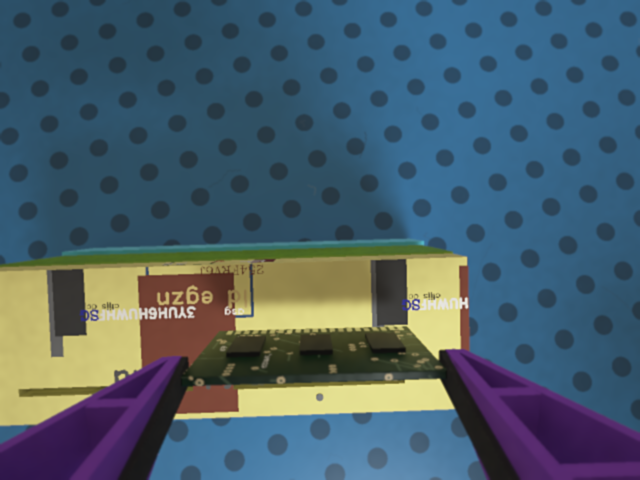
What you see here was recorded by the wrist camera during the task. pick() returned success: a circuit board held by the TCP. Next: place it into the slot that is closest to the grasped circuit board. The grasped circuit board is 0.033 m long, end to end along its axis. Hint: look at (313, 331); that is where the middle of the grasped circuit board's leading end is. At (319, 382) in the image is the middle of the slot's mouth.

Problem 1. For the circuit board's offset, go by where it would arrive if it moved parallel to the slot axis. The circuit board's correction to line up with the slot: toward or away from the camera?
Away
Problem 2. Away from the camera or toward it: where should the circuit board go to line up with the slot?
Away from it
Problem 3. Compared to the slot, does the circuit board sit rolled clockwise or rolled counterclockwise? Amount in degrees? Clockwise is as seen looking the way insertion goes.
0 degrees
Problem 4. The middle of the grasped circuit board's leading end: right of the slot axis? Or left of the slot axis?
Left
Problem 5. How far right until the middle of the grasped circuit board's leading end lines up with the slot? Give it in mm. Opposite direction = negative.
0.9
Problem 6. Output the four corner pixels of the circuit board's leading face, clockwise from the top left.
(221, 330), (405, 325), (405, 332), (221, 337)
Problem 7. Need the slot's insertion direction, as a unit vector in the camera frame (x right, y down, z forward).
[-0.02, -0.04, 1.00]
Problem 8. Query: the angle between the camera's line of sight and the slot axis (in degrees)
19 degrees
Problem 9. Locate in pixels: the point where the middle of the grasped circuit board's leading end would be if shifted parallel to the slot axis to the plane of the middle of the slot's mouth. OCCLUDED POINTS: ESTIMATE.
(313, 321)
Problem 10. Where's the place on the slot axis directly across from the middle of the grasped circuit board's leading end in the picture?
(320, 398)
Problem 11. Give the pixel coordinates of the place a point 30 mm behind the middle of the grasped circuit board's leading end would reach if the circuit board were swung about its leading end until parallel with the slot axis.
(314, 372)
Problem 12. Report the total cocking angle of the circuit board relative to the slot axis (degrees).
0 degrees
